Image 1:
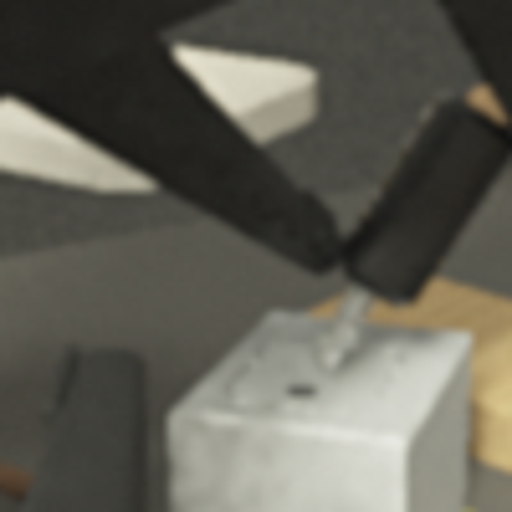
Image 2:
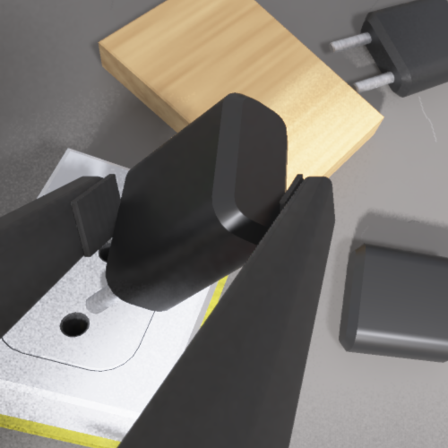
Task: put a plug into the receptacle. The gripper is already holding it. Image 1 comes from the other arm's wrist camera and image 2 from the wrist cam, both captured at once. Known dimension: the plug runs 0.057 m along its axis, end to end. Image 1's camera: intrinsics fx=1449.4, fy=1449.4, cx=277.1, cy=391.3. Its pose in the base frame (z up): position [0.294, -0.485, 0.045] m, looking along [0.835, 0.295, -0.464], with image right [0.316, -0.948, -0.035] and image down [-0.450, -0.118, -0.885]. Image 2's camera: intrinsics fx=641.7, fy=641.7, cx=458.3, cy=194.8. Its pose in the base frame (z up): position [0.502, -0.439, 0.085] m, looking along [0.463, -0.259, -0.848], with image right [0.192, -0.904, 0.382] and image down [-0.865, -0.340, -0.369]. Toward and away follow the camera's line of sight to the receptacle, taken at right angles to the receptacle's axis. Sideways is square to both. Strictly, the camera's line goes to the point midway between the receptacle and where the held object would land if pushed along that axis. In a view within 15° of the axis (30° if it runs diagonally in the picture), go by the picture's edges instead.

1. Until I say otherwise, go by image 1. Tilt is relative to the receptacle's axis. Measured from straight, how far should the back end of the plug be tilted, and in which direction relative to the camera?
7.6°, toward the camera
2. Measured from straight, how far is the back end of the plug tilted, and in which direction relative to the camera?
7.6°, away from the camera
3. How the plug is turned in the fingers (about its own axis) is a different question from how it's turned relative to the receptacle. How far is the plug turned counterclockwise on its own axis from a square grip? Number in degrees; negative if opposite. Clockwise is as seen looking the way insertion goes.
12.7
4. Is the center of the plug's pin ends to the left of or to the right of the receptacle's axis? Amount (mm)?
right, 1 mm
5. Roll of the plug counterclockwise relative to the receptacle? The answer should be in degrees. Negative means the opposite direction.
11.4
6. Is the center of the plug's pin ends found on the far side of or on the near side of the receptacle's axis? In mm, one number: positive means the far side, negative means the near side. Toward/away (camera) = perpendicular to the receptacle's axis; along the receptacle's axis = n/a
4
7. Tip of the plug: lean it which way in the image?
Right
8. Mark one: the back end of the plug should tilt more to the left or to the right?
left
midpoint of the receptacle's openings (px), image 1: [317, 373]
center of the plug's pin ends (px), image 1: [324, 355]
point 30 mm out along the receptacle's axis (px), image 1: [318, 226]
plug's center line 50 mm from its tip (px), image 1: [463, 138]
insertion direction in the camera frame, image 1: [0.00, 0.92, 0.38]
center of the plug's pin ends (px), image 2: [101, 269]
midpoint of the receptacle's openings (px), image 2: [94, 287]
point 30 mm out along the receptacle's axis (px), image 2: [85, 236]
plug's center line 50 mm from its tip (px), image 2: [241, 175]
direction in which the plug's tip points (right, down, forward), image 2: [-0.80, 0.43, 0.41]
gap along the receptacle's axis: 3 mm
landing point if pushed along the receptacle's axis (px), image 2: [102, 273]
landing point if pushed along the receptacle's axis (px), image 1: [324, 367]
